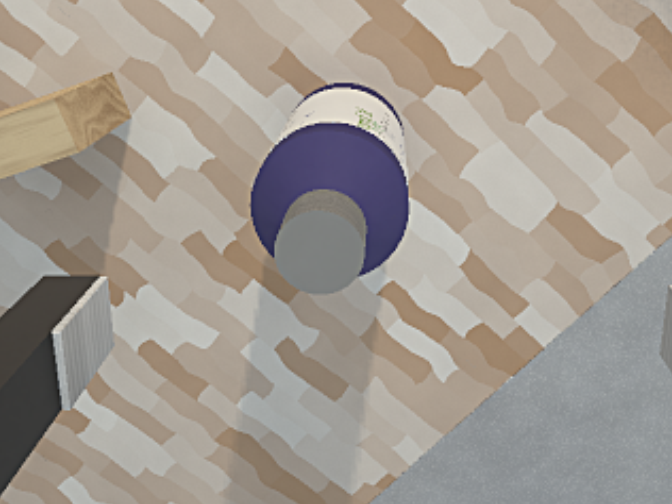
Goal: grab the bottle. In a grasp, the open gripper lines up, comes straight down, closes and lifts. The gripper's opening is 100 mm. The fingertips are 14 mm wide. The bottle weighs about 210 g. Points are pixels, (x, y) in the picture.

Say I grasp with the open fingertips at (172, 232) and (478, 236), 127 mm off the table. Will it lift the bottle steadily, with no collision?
Yes.
